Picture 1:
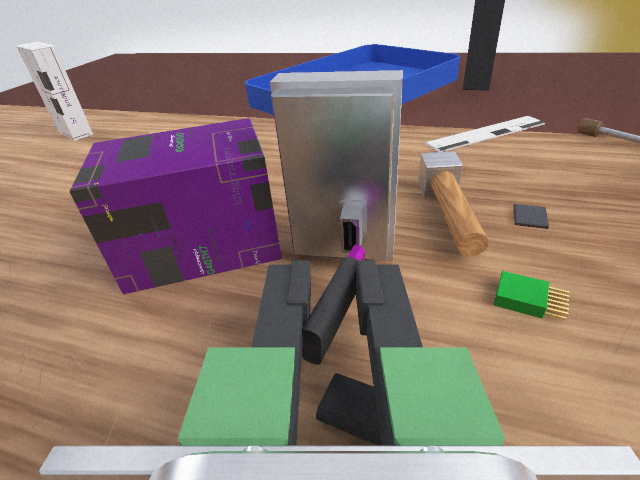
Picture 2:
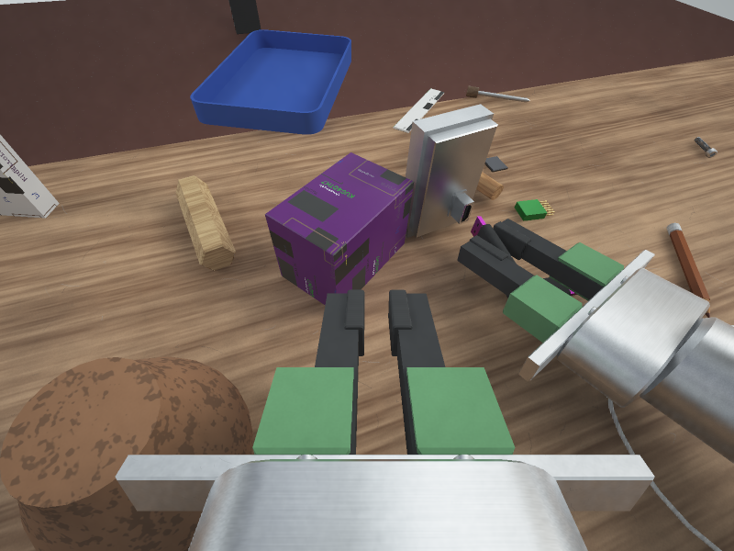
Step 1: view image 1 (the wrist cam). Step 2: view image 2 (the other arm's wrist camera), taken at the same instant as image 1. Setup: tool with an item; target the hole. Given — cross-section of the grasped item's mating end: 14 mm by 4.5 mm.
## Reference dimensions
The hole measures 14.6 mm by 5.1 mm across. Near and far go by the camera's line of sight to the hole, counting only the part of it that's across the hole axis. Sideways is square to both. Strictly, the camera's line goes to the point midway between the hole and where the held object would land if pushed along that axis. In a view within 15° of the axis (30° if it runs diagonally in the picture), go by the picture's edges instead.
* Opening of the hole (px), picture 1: [349, 236]
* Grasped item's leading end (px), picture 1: [359, 258]
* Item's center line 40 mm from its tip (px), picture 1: [319, 332]
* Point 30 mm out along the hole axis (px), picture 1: [338, 287]
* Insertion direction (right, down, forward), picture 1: [0.19, -0.61, 0.77]
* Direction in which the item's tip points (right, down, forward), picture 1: [0.40, -0.58, 0.71]
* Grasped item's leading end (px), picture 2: [476, 223]
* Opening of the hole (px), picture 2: [466, 213]
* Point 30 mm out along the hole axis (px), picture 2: [495, 242]
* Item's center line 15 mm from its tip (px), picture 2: [486, 239]
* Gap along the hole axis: 7 mm
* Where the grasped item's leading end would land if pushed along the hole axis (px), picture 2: [470, 217]
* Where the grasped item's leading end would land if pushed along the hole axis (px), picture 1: [361, 247]

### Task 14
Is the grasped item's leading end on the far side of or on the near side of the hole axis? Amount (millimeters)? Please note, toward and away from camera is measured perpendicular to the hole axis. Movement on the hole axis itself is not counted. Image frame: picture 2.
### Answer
Far side, 7 mm

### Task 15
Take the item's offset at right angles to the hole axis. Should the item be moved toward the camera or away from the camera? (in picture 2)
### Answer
toward the camera

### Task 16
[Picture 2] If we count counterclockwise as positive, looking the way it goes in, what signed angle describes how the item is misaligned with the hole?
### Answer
-4°

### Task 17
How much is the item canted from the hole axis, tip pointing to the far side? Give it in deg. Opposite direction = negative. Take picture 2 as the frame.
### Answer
8

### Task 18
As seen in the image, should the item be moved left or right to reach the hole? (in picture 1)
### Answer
Left

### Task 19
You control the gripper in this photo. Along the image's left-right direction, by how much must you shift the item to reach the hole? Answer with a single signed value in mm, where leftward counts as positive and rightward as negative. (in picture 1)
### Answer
+6 mm
